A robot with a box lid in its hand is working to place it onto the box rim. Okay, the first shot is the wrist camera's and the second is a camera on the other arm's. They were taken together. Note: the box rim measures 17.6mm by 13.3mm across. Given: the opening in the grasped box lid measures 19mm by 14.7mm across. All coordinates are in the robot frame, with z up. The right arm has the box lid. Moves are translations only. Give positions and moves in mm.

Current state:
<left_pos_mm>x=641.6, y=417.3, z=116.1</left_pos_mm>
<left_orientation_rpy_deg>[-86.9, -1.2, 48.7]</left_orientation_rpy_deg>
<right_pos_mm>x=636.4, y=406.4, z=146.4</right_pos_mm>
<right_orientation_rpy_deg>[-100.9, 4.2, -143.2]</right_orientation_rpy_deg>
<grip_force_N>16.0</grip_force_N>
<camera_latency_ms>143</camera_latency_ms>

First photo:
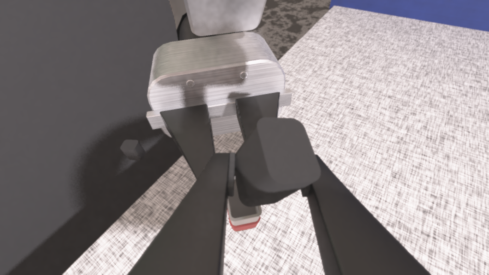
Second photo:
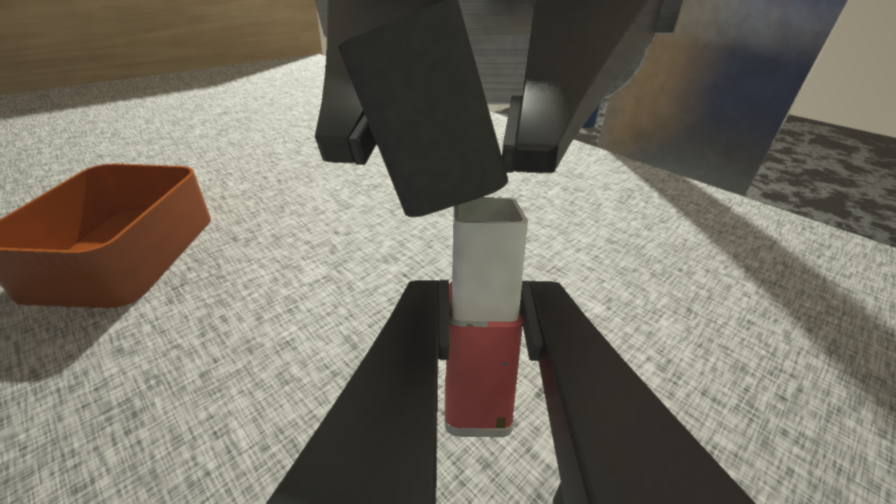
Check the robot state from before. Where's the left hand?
x=641.6, y=417.3, z=116.1
